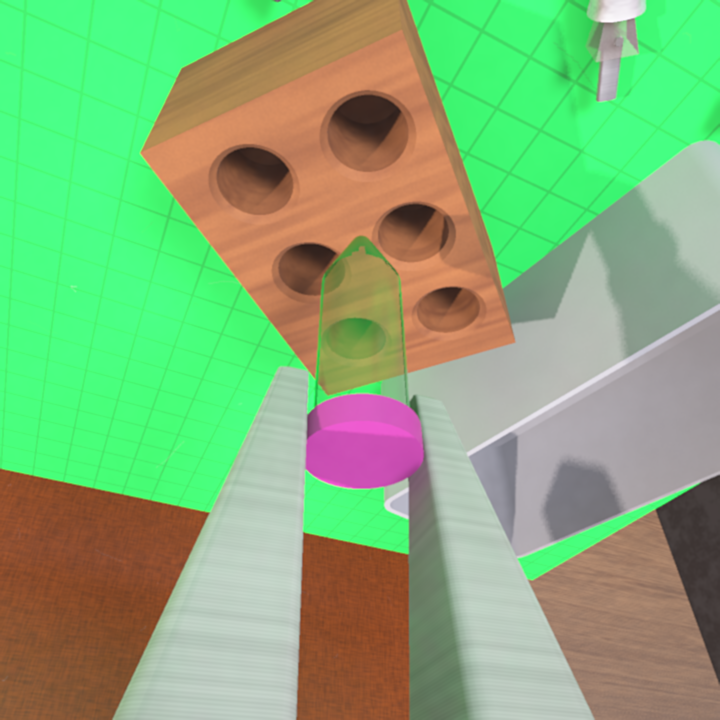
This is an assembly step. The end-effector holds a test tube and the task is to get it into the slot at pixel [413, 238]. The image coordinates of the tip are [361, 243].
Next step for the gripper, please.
Move the test tube 16 mm right and 11 mm away from the camera. Then push it straight in.
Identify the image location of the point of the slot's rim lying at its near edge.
[413, 207]
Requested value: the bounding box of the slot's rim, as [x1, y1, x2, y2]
[378, 207, 449, 266]
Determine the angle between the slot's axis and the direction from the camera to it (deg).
37 deg
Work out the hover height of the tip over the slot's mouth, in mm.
16 mm
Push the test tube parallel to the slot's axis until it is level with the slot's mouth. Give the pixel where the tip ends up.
[361, 210]
